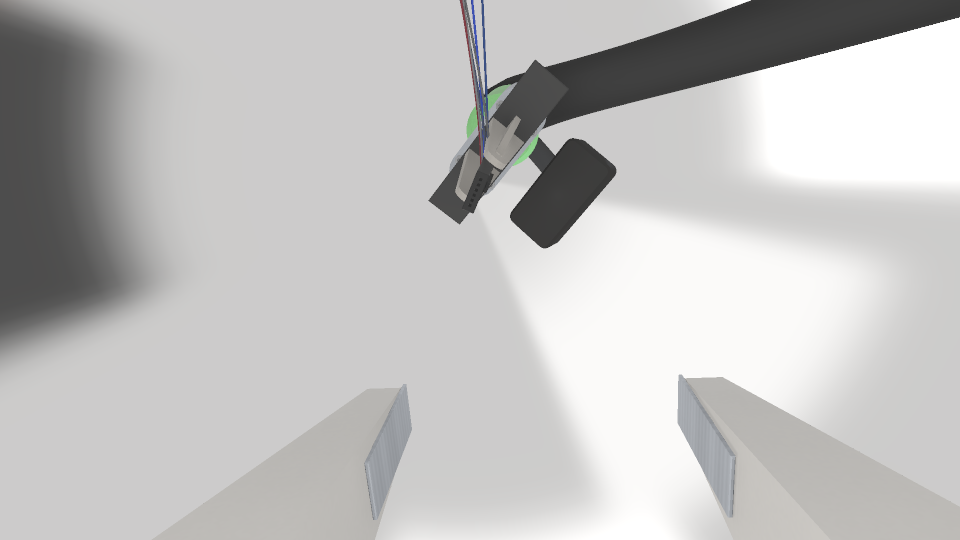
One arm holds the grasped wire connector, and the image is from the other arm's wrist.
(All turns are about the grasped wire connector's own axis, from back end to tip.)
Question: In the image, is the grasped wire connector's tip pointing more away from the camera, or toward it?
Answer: toward

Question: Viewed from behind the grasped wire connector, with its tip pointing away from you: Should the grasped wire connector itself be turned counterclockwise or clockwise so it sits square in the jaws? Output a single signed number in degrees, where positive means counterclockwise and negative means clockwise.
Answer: 15

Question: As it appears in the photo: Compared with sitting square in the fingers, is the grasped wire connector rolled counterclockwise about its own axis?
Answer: yes

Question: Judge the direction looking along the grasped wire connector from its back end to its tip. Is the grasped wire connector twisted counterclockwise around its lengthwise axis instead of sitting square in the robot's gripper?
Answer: no
